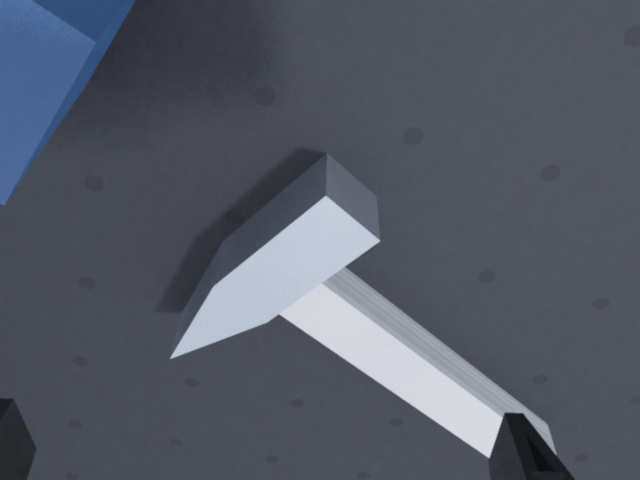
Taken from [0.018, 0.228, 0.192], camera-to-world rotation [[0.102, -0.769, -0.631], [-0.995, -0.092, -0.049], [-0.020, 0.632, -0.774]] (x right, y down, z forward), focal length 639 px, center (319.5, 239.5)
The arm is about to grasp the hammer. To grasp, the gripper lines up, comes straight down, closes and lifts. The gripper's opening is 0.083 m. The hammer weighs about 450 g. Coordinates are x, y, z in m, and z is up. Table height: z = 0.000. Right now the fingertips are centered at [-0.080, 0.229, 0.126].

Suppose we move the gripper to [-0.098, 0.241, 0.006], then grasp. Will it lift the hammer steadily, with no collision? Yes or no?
No

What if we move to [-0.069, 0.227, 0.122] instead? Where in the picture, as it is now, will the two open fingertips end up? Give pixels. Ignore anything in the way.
[34, 367] and [523, 381]
